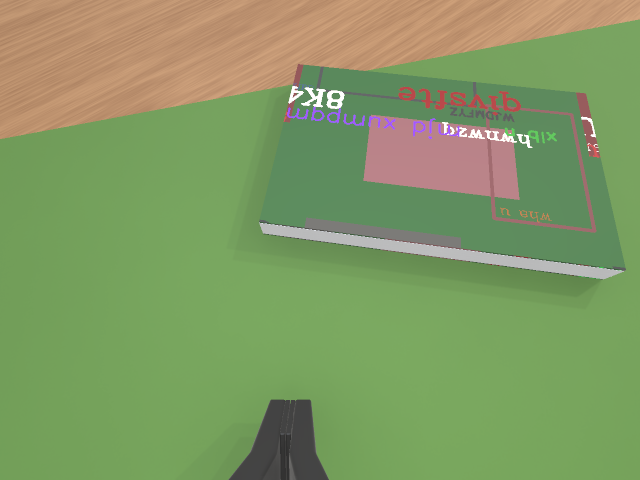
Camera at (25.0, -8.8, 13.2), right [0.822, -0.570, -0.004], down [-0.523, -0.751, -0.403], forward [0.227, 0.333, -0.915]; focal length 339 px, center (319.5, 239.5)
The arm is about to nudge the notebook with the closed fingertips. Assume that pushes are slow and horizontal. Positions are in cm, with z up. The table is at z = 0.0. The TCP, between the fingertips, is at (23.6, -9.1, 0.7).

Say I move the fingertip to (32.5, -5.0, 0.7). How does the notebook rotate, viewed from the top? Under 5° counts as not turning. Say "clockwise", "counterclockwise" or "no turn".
no turn
